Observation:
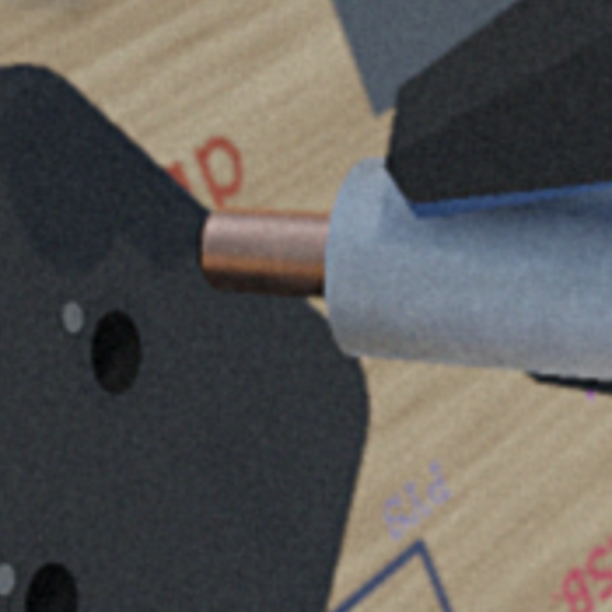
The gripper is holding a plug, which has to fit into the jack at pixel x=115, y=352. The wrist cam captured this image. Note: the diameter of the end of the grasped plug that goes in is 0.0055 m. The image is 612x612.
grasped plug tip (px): [210, 248]
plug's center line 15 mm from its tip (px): [421, 262]
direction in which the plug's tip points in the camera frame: [-0.89, -0.17, 0.42]
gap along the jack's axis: 9.5 mm
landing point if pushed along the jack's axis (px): [97, 251]

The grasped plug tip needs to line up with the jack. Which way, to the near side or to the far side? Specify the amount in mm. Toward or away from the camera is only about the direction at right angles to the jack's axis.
1.9 mm to the far side

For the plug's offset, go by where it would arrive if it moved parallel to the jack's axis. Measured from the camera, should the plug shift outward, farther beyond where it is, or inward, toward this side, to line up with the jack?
Outward

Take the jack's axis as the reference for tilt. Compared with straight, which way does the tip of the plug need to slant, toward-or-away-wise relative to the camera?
Away from the camera

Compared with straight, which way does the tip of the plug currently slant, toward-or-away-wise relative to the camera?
Toward the camera

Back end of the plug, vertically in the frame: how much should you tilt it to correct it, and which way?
4°, up

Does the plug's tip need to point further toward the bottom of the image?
Yes
